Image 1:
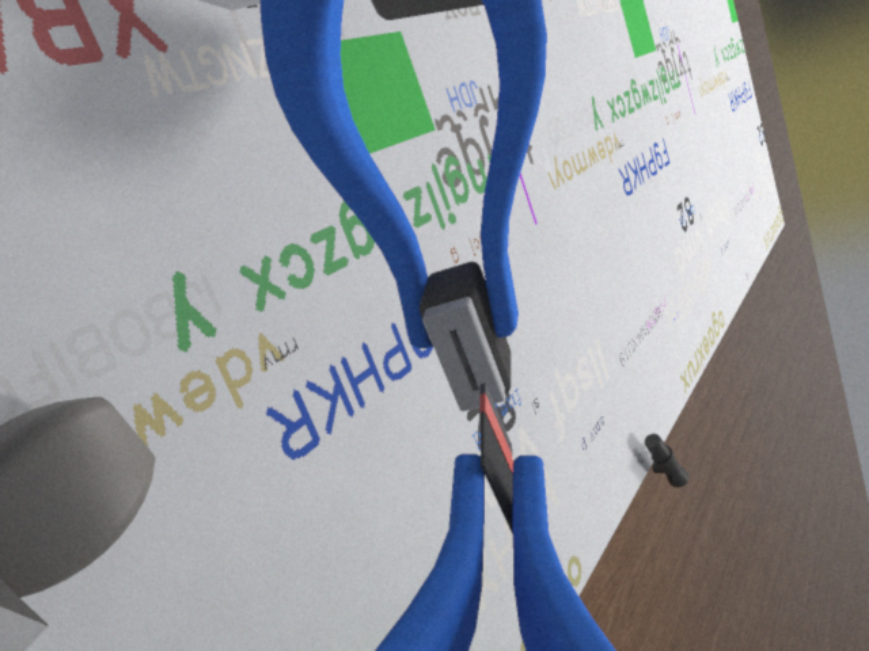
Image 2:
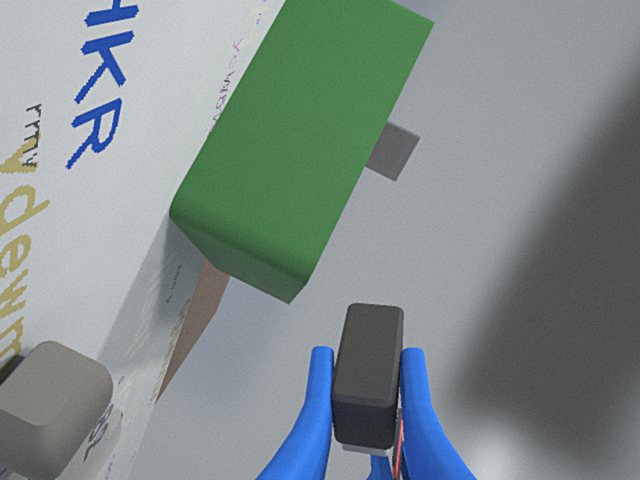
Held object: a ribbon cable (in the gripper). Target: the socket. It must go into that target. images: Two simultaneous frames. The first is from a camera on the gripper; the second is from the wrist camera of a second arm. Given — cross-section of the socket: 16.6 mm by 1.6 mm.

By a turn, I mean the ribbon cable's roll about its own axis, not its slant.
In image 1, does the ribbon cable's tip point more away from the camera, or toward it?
Away
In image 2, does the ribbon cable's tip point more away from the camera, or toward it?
Toward
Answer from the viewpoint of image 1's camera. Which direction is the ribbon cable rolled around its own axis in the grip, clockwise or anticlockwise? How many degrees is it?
20° anticlockwise
